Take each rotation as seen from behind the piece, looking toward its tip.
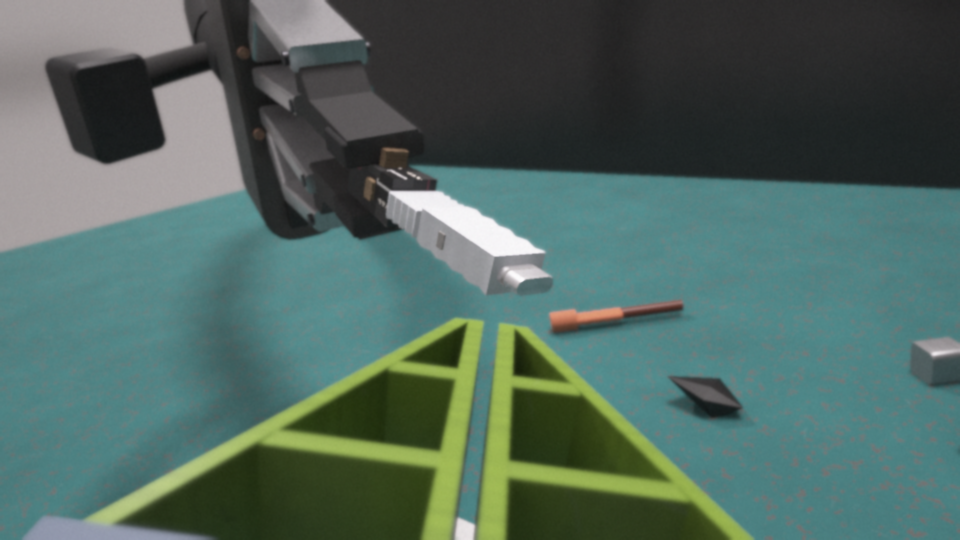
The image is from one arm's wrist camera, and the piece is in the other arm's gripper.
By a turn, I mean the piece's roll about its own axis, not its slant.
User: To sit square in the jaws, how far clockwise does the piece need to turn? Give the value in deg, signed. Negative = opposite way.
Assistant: +15
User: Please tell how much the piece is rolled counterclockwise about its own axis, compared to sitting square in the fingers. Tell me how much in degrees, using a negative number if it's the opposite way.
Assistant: +15
